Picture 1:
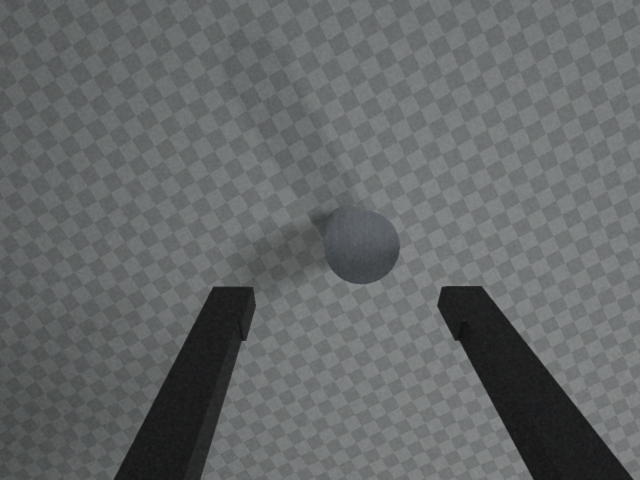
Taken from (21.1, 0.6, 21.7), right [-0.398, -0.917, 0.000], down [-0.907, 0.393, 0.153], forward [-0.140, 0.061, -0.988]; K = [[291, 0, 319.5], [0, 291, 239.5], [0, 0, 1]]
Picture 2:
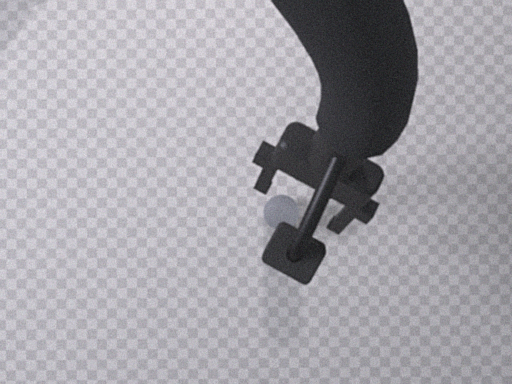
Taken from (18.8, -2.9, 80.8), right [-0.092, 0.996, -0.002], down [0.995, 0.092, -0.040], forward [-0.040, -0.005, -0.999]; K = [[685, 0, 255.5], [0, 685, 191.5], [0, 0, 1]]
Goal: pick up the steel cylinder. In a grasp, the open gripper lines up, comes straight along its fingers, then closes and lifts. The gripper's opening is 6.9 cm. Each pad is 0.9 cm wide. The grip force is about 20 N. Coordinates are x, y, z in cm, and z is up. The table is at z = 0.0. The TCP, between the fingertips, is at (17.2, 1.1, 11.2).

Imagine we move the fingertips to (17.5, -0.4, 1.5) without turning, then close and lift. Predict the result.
It's held firmly, and lifts cleanly.

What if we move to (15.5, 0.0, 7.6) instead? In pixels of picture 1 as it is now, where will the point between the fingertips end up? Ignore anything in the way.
(373, 293)

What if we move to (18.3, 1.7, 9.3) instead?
(322, 265)

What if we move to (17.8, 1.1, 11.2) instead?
(340, 282)
